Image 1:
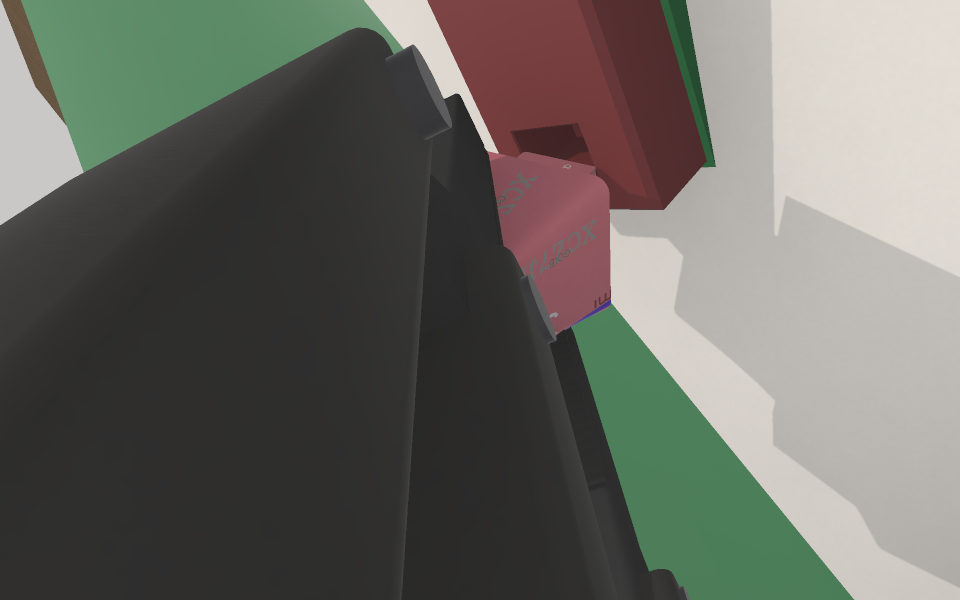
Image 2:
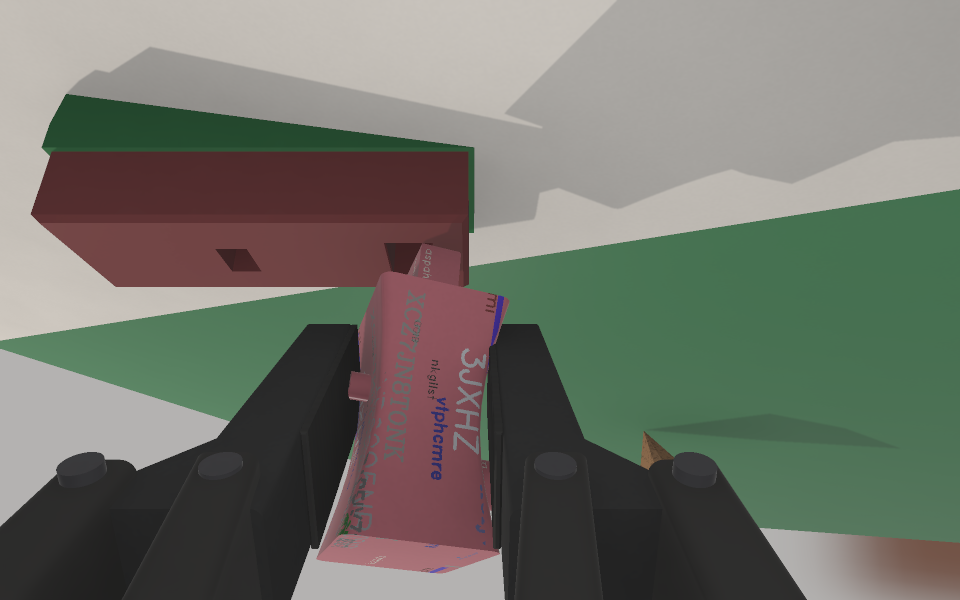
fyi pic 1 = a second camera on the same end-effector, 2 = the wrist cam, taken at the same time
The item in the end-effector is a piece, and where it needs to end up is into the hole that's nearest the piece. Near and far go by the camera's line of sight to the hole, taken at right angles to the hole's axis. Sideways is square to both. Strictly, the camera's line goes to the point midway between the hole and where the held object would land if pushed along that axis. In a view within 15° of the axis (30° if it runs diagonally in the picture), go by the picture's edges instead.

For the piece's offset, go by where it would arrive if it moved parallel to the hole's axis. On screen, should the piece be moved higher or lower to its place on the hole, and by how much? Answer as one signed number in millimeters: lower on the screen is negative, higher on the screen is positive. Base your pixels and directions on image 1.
+4 mm
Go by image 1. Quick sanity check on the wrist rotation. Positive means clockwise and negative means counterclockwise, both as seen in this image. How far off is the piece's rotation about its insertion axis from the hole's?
18°
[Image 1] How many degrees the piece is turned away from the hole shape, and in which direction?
18° clockwise
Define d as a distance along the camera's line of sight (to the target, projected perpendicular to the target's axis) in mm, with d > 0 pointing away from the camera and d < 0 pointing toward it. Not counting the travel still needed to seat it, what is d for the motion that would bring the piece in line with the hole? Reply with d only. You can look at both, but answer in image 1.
-2
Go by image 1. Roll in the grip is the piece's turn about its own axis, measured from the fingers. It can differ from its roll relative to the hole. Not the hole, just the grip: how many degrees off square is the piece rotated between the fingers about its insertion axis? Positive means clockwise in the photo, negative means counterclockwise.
18°
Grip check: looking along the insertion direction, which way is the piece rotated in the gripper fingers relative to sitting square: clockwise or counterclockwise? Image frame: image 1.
Clockwise
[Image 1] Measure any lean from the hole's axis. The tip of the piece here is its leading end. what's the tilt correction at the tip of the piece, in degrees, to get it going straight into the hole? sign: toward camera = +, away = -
+7°
